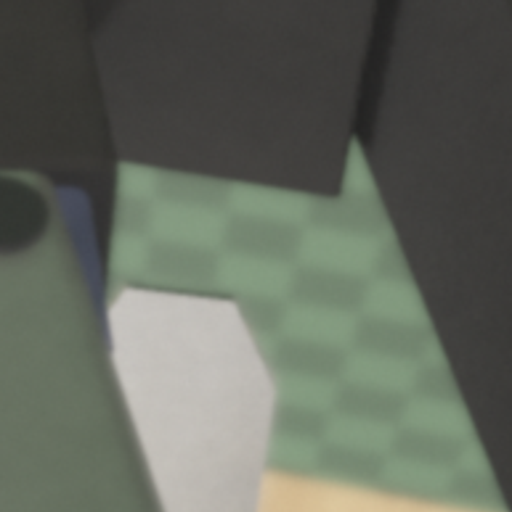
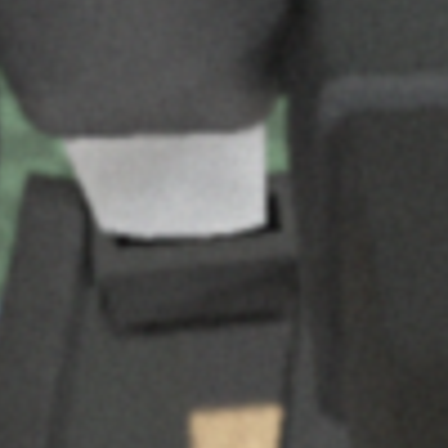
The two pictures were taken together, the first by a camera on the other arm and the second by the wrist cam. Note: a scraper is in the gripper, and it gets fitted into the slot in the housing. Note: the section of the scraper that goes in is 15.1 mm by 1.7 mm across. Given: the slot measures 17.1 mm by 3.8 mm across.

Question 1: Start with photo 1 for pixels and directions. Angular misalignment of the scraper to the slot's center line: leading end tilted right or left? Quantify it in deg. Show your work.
Leading end at (179, 291)
10 mm back along its center line: (169, 388)
If it were straight, that would be at (167, 388)
The difference has a component of 3.0 px right
At about 13.7 px/mm, that's 3.0 / 13.7 = 0.2 mm
Its back end leans asin(0.2 / 10) = 1° that way, so its leading end points left
=> Left, 1°
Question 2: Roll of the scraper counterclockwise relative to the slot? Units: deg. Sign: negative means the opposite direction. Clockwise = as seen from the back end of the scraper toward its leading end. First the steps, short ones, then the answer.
Across its leading end, its midline runs from (126, 284) to (234, 297)
Matched to the slot, that would run from (126, 282) to (234, 300)
So it's rolled about 4° clockwise
=> -4
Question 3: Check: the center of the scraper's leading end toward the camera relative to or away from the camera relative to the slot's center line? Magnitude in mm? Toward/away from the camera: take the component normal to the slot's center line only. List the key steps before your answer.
Leading end at (179, 291), slot at (183, 138)
Gap along the axis ≈ 11.9 mm
Pushed straight in, it lands at (196, 164)
Its miss has a component of 23.9 px toward the camera
Scale that way ≈ 9.25 px/mm
Offset = 23.9 / 9.25 = 2.6 mm
=> Toward, 2.6 mm
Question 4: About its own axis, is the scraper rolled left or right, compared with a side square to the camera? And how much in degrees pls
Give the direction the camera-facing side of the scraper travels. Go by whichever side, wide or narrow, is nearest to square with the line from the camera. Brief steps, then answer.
Across its leading end, its midline runs from (126, 284) to (234, 297)
Square to the camera, that would run from (126, 282) to (234, 299)
So it's rolled about 3° right
=> Right, 3°
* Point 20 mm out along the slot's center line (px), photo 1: (157, 341)
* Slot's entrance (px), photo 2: (196, 221)
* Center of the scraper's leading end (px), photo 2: (186, 230)
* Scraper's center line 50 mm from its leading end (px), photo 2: (162, 124)
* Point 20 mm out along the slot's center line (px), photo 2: (194, 186)
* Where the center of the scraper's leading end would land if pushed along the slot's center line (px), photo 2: (187, 249)
